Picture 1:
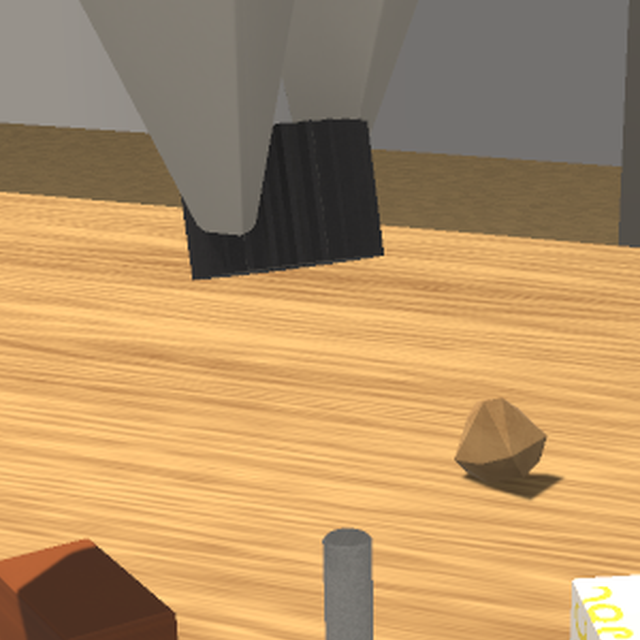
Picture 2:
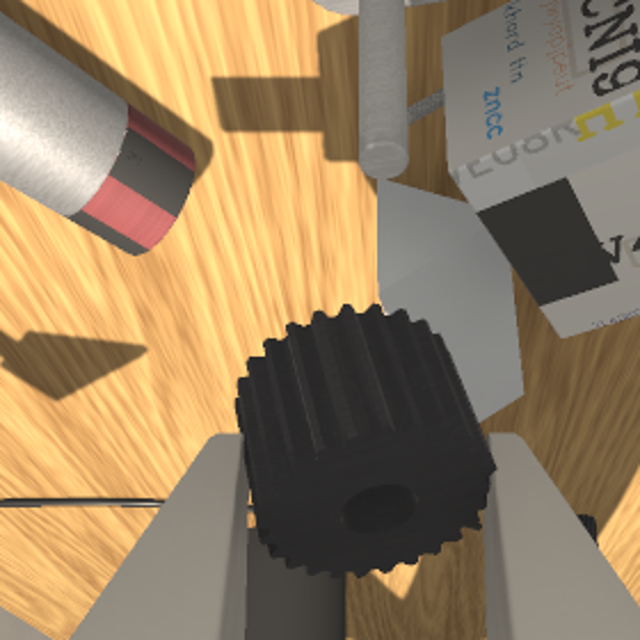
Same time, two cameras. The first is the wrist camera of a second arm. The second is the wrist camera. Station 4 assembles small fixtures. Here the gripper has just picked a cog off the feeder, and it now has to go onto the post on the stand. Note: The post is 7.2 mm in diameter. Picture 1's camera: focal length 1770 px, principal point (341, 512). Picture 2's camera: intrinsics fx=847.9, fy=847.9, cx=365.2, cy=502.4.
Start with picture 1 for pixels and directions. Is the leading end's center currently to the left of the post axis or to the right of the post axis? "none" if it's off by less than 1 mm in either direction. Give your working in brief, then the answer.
Leading end at (288, 267), post at (347, 537)
Gap along the axis ≈ 40.9 mm
Pushed straight on, it lands at (297, 544)
Its miss has a component of 49.7 px to the left
Scale that way ≈ 6.94 px/mm
Offset = 49.7 / 6.94 = 7.2 mm
Answer: left

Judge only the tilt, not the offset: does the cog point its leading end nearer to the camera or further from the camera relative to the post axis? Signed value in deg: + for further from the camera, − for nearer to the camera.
-17

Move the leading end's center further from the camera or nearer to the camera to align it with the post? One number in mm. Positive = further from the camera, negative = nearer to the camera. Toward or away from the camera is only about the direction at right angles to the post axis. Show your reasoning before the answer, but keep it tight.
Picture 1: leading end at (288, 267), post at (347, 537)
Picture 2: leading end at (344, 391), post at (383, 163)
Let g be the gap along the axis, d the offset away from picture 1's camera, and s the offset to the right in picture 1
s ≈ -7.2 mm
In picture 1 it looks 36.3 mm out along the axis: 0.91 g + 0.42 d + 0.01 s = 36.3
In picture 2 it looks -4.8 mm across the axis (right is positive): 0.9 d + 0.43 s = -4.8
Solving: g = 40.8 mm, d = -1.9 mm
Answer: 1.9

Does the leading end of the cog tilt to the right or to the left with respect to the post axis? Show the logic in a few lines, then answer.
Leading end at (288, 267)
10 mm back along its center line: (278, 192)
If it were straight, that would be at (286, 194)
The difference has a component of 7.7 px to the left
At about 7.54 px/mm, that's 7.7 / 7.54 = 1.0 mm
Its tail end leans asin(1.0 / 10) = 6° that way, so its leading end points to the right
Answer: right
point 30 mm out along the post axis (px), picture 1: (343, 339)
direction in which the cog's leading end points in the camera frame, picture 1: [0.13, 0.99, 0.11]
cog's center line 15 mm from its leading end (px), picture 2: (373, 490)
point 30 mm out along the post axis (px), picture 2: (385, 340)
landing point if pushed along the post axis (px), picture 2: (347, 132)
